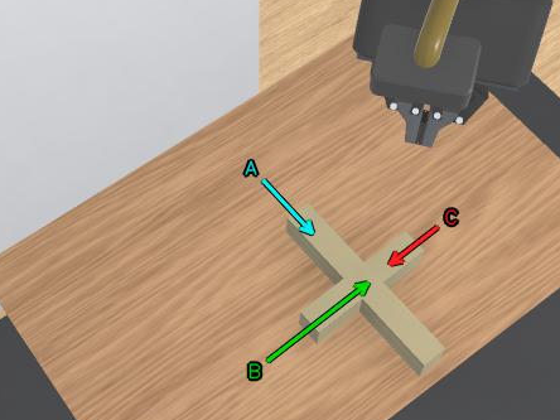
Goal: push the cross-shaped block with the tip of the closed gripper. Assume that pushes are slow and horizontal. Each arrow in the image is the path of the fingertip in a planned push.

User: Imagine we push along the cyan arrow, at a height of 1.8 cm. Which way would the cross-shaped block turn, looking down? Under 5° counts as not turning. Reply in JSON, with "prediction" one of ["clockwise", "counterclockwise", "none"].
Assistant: {"prediction": "none"}
